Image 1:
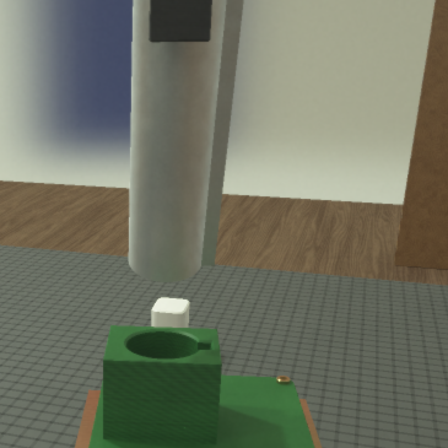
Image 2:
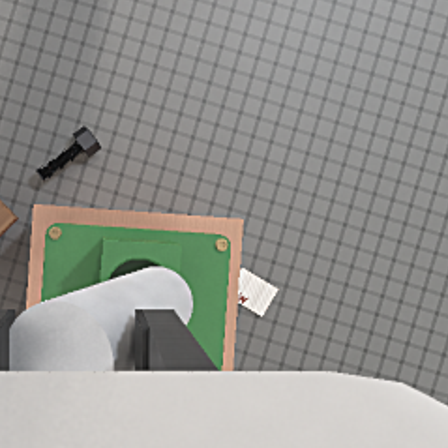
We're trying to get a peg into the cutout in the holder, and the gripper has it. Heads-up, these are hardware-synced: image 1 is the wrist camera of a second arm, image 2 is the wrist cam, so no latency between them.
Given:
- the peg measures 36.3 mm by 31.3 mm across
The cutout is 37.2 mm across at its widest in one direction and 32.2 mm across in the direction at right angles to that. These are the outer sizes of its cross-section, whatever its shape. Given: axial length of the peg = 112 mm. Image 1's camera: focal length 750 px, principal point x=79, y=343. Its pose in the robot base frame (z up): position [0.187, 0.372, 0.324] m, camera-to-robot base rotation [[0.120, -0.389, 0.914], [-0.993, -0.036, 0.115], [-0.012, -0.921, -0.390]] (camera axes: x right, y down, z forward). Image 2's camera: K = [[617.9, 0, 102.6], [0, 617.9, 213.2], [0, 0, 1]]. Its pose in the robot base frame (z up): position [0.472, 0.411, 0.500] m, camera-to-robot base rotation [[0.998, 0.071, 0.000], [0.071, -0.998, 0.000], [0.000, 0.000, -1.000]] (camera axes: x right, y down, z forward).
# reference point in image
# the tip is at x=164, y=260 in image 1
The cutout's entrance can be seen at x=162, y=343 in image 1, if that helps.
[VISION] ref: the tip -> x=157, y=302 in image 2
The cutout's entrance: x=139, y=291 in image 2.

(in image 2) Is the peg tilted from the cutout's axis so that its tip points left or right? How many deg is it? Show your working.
Tip at x=157, y=302
50 mm back along its center line: x=124, y=321
If it were straight, that would be at x=169, y=322
The difference has a component of 44.6 px left
At about 2.81 px/mm, that's 44.6 / 2.81 = 15.9 mm
Its tail end leans asin(15.9 / 50) = 19° that way, so its tip points right
Final answer: 19° right
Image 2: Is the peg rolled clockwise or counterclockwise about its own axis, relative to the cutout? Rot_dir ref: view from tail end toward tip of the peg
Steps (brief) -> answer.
Across its tip, its midline runs from x=157, y=344 to x=157, y=260
Matched to the cutout, that would run from x=154, y=344 to x=160, y=261
So it's rolled about 4° counterclockwise
Final answer: Counterclockwise
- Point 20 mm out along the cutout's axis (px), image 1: x=164, y=300
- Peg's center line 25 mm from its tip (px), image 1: x=167, y=209
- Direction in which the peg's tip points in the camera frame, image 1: [0.03, 0.75, 0.66]
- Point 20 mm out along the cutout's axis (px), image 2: x=141, y=297
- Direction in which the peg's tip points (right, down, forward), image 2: [0.32, 0.00, 0.95]
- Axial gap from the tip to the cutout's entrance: 36.1 mm
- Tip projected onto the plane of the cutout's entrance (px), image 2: x=150, y=292
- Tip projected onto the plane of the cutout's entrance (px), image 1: x=162, y=338
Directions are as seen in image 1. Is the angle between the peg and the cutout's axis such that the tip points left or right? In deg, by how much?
1° left
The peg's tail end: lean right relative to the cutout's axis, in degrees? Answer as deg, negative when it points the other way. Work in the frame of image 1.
1
